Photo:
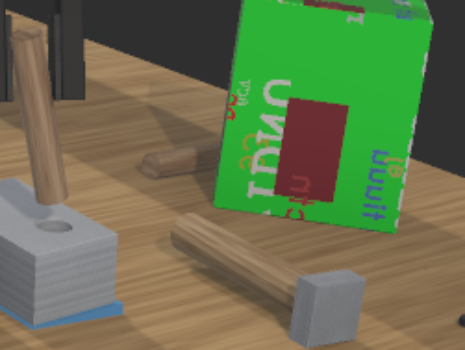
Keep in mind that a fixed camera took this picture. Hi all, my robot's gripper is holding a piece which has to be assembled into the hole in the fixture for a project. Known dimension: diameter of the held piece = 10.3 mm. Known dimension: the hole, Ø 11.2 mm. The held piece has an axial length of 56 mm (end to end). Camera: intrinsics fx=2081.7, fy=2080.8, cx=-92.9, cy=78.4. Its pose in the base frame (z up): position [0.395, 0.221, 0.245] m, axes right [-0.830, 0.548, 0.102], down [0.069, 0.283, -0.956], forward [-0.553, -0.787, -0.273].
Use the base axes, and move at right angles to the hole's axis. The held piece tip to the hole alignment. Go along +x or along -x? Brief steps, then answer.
Move right ≈ 1.3 mm, along [-0.78, 0.61, 0.09]
Move farther from the camera ≈ 3.5 mm, along [-0.61, -0.79, 0.07]
x: 1.3 × -0.78 + 3.5 × -0.61 = -3.1 mm
=> -x
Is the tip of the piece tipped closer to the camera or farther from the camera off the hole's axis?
Farther
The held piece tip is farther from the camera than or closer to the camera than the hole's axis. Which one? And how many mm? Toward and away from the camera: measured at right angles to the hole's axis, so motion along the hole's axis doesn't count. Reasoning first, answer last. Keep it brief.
Tip at (52, 197), hole at (55, 224)
Gap along the axis ≈ 10.5 mm
Pushed straight in, it lands at (50, 228)
Its miss has a component of 4.4 px closer to the camera
Scale that way ≈ 1.26 px/mm
Offset = 4.4 / 1.26 = 3.5 mm
=> Closer, 3.5 mm
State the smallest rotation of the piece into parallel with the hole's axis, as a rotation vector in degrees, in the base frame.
[-3, -11, 0]
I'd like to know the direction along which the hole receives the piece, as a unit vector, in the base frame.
[-0.11, 0.00, -0.99]
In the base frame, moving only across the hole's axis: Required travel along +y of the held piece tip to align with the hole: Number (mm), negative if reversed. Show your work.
Move right ≈ 1.3 mm, along [-0.78, 0.61, 0.09]
Move farther from the camera ≈ 3.5 mm, along [-0.61, -0.79, 0.07]
y: 1.3 × 0.61 + 3.5 × -0.79 = -2.0 mm
=> -2.0
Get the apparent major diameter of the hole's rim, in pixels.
35 px
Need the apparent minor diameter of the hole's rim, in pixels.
14 px
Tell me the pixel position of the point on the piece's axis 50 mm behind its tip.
(28, 51)
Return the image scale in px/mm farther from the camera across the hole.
1.3
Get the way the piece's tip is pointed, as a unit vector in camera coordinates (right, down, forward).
[0.17, 0.91, 0.39]
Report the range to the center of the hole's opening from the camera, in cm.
66.1 cm
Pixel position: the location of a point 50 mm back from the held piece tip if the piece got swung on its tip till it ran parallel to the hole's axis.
(57, 45)
